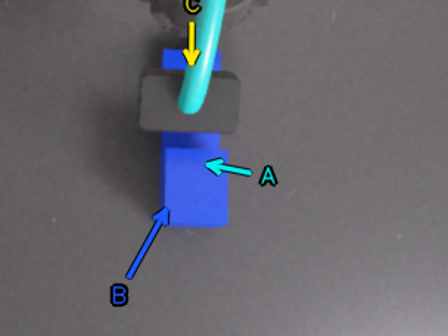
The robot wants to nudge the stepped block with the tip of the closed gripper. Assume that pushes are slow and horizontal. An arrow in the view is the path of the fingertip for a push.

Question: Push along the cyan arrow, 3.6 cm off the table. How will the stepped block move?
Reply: It slides along with almost no turn.
